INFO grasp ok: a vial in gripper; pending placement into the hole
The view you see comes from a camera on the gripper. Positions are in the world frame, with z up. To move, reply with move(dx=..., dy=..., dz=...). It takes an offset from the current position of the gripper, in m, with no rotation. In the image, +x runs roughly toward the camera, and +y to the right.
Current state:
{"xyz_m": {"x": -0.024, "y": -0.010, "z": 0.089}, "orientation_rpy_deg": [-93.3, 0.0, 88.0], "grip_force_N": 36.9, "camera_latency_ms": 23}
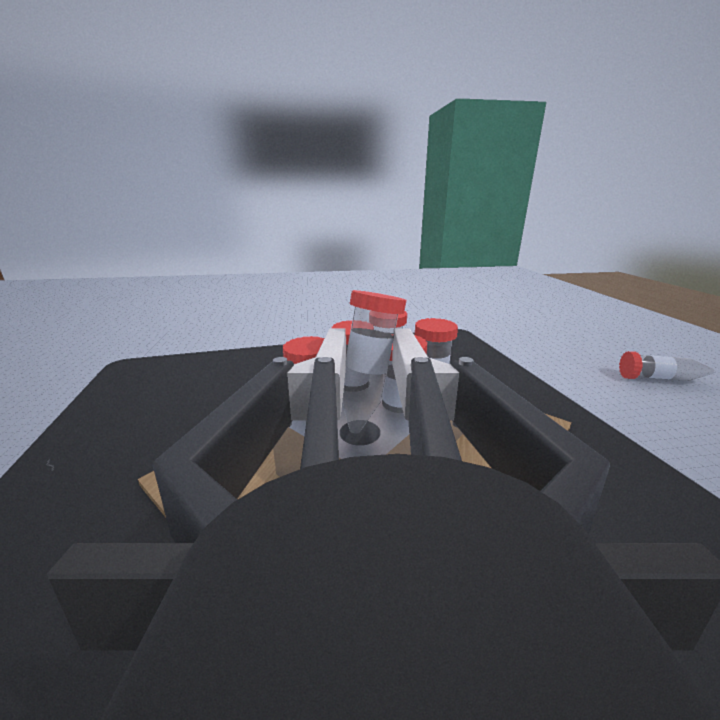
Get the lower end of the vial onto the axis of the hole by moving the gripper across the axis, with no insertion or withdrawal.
move(dx=-0.002, dy=0.003, dz=0.000)
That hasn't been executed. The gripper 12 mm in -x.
move(dx=-0.012, dy=0.000, dz=0.000)
